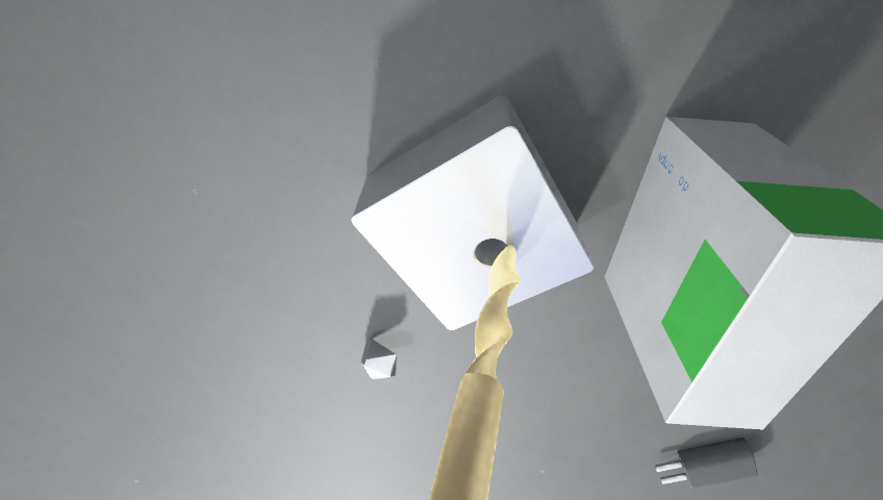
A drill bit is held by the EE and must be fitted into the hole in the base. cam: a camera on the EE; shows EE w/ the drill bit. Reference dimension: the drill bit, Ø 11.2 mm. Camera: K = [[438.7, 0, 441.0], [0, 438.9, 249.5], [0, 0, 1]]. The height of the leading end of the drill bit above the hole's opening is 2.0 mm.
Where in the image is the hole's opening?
(492, 253)
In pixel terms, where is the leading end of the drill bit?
(509, 257)
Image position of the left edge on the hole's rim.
(475, 255)
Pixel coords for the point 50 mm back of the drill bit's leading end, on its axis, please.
(490, 347)
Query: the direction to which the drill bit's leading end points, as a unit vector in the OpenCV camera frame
[0.24, -0.49, 0.84]
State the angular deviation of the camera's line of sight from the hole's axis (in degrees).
37°
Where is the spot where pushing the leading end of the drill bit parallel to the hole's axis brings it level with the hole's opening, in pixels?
(508, 254)
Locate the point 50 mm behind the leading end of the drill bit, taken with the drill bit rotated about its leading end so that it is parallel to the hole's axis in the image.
(526, 365)
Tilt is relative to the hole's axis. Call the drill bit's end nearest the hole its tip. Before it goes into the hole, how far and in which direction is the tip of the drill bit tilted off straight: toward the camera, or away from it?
8° away from the camera
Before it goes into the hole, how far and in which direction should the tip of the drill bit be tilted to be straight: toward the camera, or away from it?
8° toward the camera
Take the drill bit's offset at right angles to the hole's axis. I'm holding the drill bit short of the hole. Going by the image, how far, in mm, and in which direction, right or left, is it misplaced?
6 mm, right
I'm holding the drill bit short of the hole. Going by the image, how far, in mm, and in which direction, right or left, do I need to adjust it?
6 mm, left
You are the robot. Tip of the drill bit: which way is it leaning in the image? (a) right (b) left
a
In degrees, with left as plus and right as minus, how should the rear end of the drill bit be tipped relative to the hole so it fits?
-11°
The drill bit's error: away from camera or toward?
Away from the camera.
